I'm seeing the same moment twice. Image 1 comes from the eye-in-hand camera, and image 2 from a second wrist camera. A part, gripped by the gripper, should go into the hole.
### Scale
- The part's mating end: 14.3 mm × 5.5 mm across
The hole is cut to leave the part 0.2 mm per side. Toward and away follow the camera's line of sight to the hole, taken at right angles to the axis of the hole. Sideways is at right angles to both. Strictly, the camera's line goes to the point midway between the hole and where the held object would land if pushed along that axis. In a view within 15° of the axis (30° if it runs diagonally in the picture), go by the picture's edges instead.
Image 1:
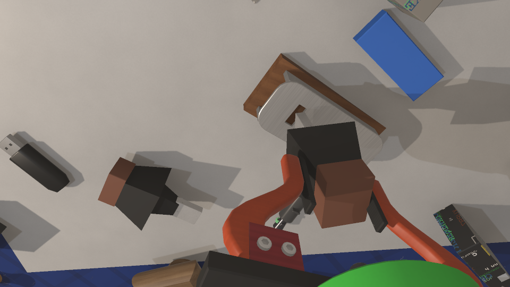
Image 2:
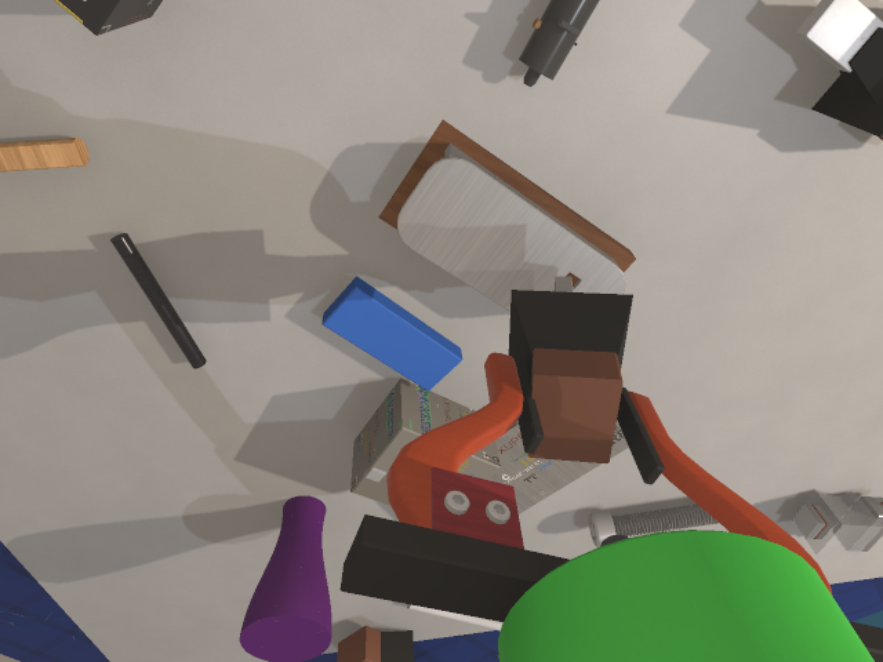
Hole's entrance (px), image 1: [295, 115]
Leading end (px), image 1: [299, 122]
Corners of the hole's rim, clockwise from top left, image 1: [299, 104], [307, 109], [292, 126], [284, 122]
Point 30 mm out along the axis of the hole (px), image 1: [304, 142]
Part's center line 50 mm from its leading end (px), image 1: [330, 174]
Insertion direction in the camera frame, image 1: [-0.05, -0.55, 0.84]
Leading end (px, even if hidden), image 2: [561, 294]
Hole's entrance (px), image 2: [562, 291]
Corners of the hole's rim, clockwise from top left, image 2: [569, 271], [582, 280], [555, 309], [543, 301]
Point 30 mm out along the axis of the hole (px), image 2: [579, 334]
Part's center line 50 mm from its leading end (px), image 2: [568, 375]
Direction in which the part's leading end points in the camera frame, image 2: [0.14, -0.51, 0.85]
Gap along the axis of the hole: 0.6 cm
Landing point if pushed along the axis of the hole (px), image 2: [559, 286]
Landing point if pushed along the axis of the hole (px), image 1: [297, 118]
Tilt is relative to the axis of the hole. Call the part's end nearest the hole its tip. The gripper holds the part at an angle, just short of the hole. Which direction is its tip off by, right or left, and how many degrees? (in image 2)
Right, 7 degrees
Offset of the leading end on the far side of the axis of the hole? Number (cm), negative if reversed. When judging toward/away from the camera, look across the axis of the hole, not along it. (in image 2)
-0.2
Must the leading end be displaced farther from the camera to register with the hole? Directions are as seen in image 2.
Yes
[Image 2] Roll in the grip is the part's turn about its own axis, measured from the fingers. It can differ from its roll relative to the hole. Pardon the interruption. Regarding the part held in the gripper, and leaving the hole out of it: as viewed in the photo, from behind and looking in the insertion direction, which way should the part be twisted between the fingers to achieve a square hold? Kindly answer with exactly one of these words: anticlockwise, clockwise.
clockwise
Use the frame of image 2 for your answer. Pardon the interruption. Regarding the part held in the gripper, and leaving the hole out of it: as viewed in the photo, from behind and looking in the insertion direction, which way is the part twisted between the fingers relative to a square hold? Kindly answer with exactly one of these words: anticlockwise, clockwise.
anticlockwise
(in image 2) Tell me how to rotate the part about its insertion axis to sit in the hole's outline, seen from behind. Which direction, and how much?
Clockwise, 36 degrees
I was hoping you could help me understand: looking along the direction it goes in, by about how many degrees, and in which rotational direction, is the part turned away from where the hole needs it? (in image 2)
36° counterclockwise
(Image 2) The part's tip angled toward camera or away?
away
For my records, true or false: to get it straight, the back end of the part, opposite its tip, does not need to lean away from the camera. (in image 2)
False
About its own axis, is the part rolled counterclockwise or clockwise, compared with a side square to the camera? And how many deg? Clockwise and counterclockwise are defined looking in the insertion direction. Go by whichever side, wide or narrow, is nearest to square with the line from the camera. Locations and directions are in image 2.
Clockwise, 9°
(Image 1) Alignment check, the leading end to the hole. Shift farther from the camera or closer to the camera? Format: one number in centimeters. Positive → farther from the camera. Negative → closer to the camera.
-0.2
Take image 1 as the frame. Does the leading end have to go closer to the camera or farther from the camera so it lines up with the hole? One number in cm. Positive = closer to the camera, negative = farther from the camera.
0.2
